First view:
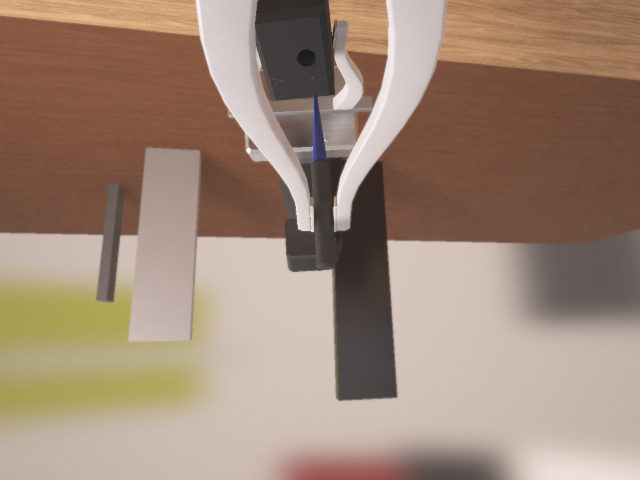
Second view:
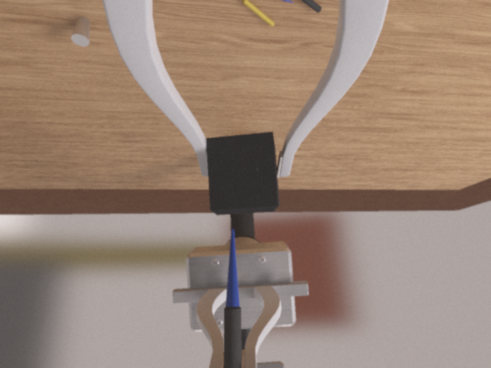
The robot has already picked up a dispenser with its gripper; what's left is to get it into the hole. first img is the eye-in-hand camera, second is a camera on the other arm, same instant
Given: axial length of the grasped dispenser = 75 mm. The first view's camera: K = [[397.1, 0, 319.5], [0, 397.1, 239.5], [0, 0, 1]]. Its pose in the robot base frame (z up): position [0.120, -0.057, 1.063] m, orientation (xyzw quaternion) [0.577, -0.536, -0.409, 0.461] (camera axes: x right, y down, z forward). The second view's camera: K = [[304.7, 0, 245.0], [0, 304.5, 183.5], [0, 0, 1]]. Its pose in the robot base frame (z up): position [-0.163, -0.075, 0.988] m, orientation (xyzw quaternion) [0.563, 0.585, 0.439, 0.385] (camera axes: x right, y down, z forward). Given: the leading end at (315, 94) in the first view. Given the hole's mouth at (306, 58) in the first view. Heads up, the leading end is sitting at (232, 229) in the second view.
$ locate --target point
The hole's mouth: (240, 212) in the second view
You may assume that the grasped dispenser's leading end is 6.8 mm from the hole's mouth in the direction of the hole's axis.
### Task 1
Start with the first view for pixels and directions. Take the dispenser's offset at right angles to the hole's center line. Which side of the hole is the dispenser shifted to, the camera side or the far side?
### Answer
The far side, 12 mm.

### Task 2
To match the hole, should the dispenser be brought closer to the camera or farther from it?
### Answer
Closer

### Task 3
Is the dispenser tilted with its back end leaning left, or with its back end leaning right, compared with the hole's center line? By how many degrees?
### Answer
3° right

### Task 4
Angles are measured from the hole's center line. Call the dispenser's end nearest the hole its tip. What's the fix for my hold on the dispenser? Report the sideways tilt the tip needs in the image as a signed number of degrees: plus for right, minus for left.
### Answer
3°

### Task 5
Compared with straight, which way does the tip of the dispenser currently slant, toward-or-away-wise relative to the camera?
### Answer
Toward the camera

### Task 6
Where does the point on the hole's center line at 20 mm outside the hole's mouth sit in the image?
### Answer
(305, 93)

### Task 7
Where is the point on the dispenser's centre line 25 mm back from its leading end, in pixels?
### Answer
(319, 146)

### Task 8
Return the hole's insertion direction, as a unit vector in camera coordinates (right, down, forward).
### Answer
[0.00, -0.88, 0.47]

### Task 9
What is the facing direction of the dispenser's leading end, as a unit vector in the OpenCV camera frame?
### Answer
[-0.06, -0.95, 0.31]

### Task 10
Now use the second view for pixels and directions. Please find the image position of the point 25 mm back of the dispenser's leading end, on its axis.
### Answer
(232, 287)

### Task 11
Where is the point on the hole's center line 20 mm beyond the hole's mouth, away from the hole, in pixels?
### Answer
(242, 254)

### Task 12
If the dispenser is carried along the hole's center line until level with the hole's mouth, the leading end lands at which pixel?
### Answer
(231, 214)

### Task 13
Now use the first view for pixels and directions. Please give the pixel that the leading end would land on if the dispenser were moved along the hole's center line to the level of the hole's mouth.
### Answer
(315, 83)
